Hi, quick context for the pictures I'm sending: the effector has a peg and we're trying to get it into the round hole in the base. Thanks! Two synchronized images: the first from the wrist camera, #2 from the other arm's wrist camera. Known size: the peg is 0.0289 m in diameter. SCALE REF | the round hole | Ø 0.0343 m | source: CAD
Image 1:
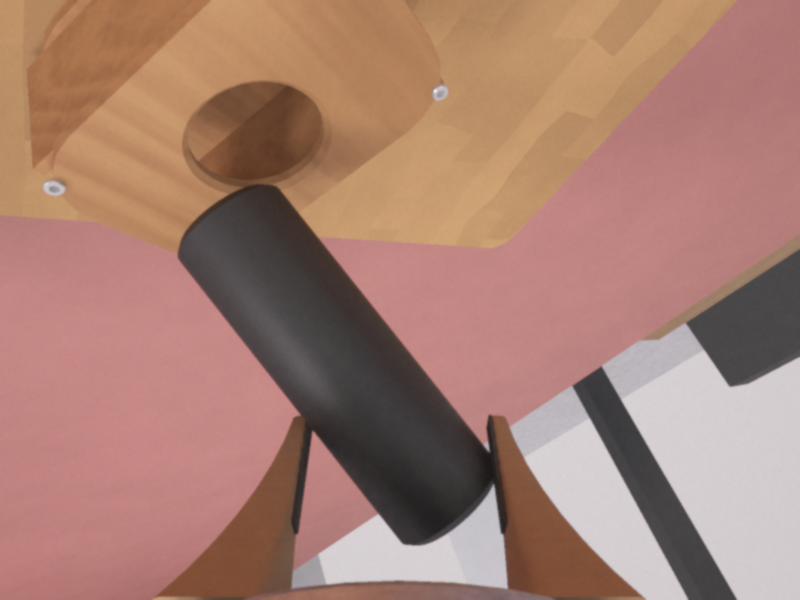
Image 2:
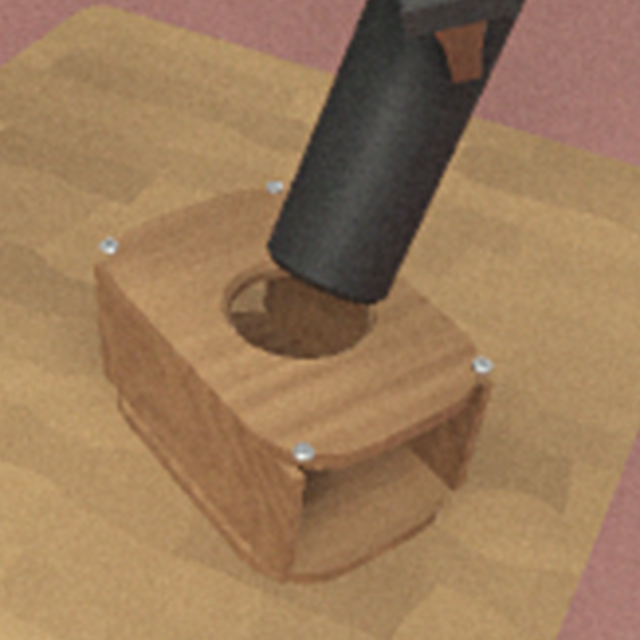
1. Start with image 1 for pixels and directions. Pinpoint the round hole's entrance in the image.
(260, 143)
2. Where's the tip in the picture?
(225, 218)
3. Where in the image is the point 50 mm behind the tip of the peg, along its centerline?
(356, 383)
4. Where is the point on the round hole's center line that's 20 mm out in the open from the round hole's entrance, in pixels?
(279, 202)
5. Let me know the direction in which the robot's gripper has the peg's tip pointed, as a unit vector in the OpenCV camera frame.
[-0.62, -0.78, 0.03]
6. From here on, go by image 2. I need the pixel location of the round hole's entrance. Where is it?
(299, 306)
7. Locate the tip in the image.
(323, 279)
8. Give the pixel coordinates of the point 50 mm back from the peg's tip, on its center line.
(423, 49)
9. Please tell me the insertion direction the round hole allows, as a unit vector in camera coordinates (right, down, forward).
[-0.05, 0.65, 0.76]
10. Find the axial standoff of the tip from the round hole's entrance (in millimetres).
18.3 mm
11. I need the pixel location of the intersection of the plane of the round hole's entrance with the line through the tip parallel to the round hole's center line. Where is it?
(315, 343)
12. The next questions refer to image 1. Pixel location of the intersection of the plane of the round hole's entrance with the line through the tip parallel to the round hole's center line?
(211, 164)
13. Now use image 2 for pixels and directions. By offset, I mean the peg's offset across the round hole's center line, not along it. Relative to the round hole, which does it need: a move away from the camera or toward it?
away
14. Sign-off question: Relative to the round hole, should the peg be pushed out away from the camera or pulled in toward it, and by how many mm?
Out away from the camera, 12.7 mm
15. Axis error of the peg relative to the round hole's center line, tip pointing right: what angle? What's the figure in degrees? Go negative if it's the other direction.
-17
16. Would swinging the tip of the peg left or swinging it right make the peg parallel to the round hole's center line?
right
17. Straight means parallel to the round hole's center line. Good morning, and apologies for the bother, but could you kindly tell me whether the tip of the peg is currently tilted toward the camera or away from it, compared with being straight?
Toward
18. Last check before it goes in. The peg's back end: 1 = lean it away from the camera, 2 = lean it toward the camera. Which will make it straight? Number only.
2
